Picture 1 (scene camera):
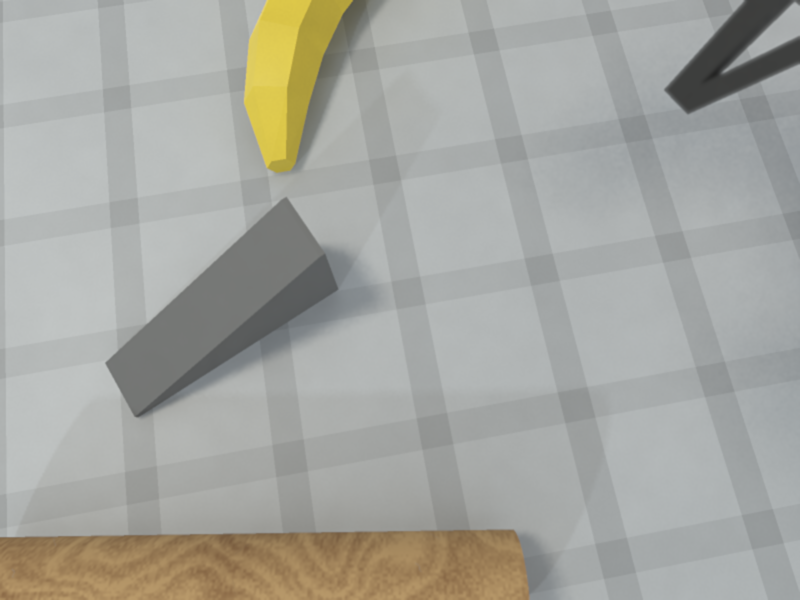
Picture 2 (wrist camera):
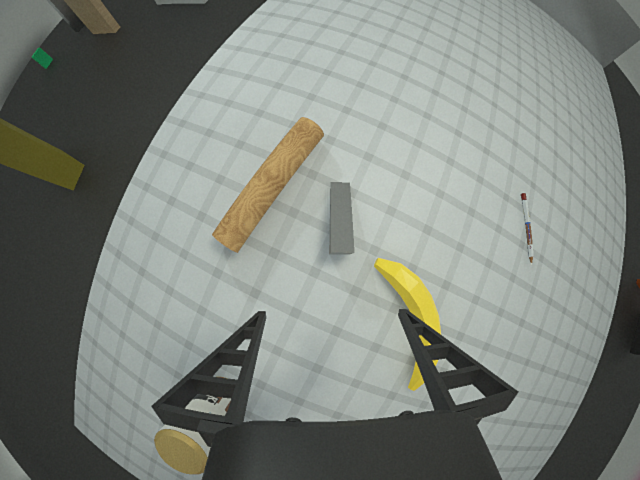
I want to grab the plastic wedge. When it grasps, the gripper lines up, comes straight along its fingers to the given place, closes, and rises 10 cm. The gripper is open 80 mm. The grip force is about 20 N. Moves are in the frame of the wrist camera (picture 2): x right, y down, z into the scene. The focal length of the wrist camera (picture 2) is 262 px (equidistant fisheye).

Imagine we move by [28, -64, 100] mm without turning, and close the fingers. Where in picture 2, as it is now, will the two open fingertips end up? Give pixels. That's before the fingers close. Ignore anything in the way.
[315, 219] and [396, 220]

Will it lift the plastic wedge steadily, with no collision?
No

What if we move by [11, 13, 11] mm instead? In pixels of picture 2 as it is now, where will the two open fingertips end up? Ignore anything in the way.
[287, 329] and [408, 325]

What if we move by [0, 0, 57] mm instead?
[280, 295] and [378, 293]

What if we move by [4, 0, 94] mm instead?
[289, 286] and [373, 286]

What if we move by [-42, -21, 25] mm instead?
[214, 273] and [327, 274]
